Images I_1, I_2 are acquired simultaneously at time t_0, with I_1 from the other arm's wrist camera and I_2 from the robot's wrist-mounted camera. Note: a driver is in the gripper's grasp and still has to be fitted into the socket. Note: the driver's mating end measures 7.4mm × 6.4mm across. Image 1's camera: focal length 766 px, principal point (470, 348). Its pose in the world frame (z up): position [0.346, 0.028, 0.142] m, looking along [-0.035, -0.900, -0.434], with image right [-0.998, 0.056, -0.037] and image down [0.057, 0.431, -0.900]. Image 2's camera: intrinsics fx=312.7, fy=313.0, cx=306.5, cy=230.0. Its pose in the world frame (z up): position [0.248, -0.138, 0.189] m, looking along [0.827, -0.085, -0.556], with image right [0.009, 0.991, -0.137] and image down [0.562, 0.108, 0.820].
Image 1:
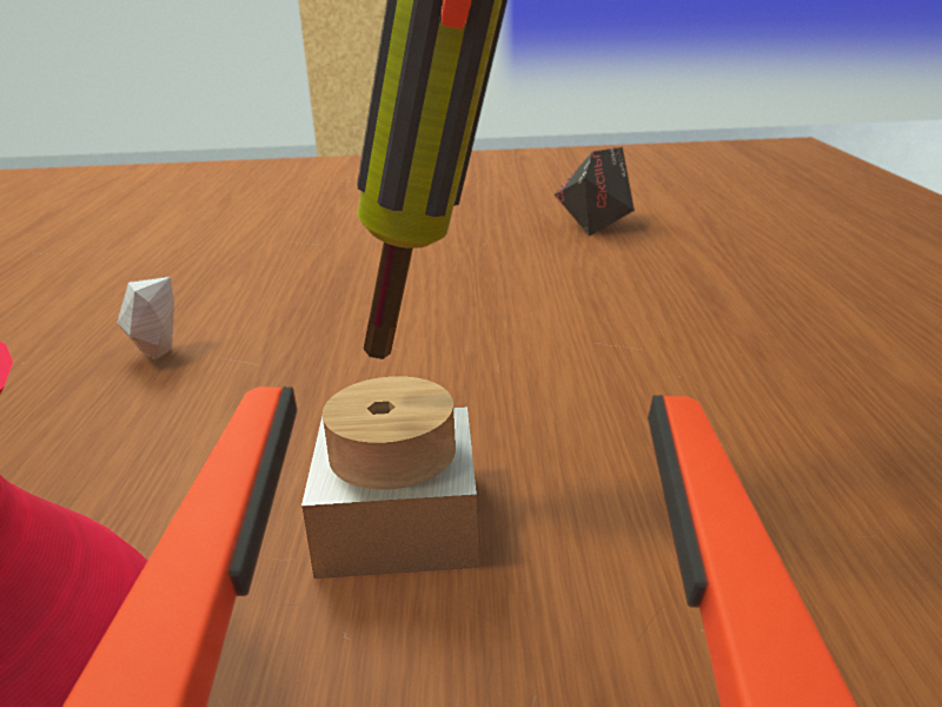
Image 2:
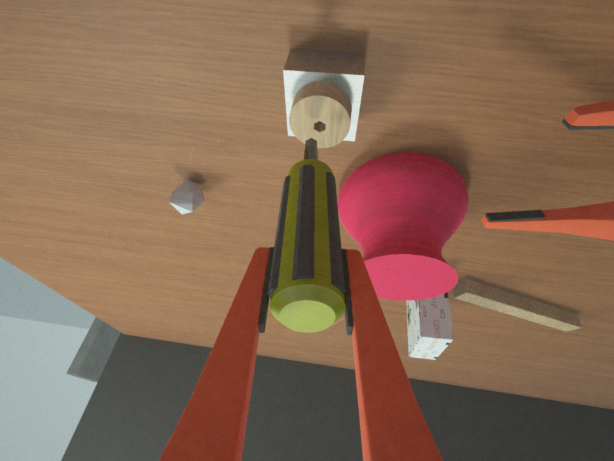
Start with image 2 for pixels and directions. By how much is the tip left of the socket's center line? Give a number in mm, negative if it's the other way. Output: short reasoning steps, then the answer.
Tip at (311, 143), socket at (319, 126)
Gap along the axis ≈ 15.1 mm
Pushed straight in, it lands at (314, 126)
Its miss has a component of 5.0 px left
Scale that way ≈ 1.73 px/mm
Offset = 5.0 / 1.73 = 2.9 mm
=> 2.9
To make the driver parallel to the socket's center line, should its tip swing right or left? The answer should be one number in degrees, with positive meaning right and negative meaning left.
4
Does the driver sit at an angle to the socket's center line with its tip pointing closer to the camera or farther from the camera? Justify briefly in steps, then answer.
If it were straight, the driver would be seen about 41° from end-on
It's seen about 25° from end-on
Its rear end leans 41 - 25 = 16° closer to the camera, so its tip points farther from the camera
=> Farther
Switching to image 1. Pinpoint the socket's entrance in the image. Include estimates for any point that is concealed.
(381, 407)
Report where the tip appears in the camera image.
(376, 352)
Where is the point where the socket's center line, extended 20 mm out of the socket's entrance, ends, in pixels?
(374, 340)
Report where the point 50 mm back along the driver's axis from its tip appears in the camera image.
(412, 174)
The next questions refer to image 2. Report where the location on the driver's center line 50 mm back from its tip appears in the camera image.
(310, 195)
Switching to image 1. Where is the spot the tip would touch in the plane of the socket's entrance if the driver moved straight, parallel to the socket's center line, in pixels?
(381, 402)
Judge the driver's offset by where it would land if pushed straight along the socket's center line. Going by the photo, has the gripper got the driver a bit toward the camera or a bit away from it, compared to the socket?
A bit away from the camera, 2.9 mm.
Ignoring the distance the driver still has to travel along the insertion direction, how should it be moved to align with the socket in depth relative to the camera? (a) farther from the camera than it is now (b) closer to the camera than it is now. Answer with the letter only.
b
